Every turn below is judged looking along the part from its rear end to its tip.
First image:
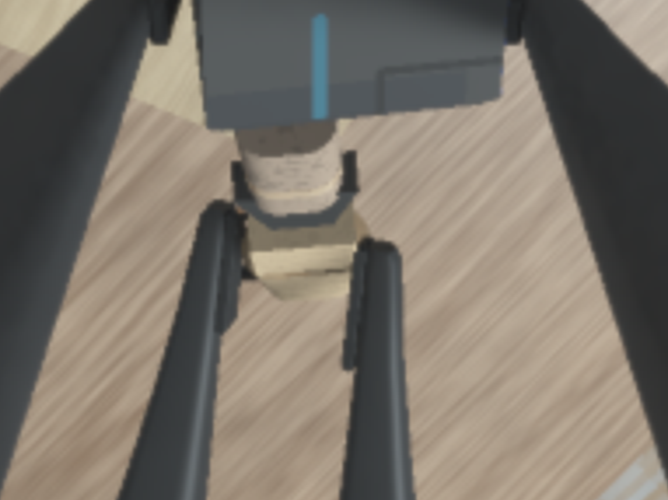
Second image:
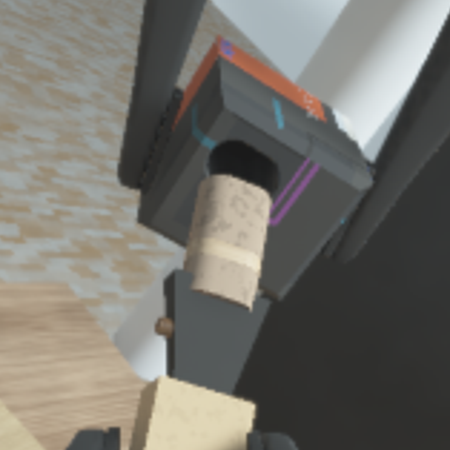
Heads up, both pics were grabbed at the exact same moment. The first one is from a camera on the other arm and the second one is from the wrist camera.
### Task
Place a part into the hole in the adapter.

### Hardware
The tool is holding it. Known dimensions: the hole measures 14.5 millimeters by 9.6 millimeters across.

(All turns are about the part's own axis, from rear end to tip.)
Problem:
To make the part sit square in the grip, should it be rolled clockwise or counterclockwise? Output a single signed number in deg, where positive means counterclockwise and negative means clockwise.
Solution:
+21
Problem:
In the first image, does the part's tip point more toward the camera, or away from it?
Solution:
toward
